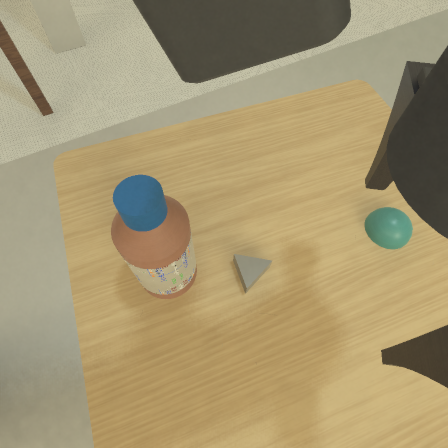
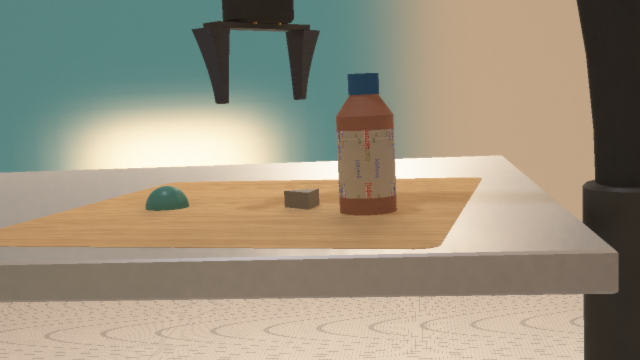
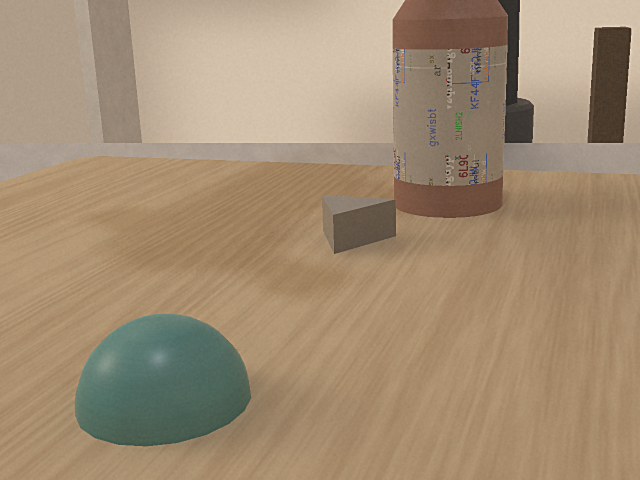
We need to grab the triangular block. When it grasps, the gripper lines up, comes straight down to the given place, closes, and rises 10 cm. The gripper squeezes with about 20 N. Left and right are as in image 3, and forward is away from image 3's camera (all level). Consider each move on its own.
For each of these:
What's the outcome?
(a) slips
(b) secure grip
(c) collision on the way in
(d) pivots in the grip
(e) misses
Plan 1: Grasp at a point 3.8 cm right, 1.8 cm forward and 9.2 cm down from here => e
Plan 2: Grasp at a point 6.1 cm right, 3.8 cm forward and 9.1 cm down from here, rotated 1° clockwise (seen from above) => b
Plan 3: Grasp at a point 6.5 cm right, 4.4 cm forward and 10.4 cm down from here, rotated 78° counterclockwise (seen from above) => c
